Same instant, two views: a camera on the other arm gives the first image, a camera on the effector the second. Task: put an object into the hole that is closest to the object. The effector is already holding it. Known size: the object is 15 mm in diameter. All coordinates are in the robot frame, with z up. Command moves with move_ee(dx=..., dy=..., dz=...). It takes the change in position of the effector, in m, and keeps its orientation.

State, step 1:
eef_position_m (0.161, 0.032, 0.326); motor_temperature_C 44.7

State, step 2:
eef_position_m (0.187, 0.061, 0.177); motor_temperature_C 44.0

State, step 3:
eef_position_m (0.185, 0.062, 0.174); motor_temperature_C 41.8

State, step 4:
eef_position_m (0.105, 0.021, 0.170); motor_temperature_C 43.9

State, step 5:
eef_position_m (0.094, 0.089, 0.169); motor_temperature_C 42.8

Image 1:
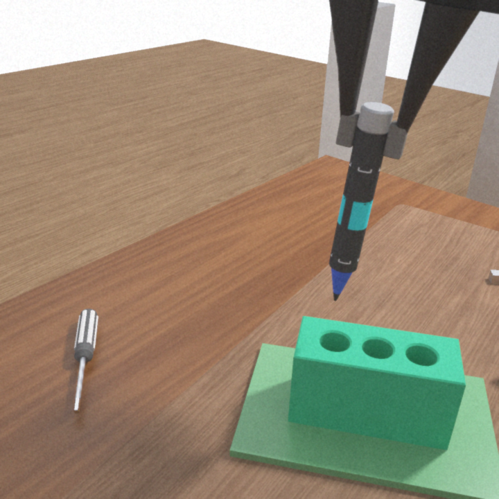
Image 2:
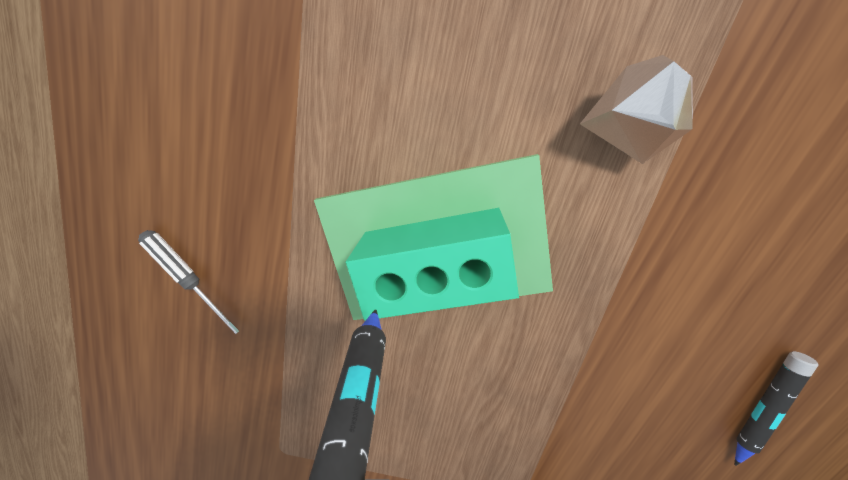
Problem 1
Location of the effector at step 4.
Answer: (0.105, 0.021, 0.170)

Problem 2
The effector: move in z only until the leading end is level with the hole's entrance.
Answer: move_ee(dx=0.000, dy=0.000, dz=-0.026)
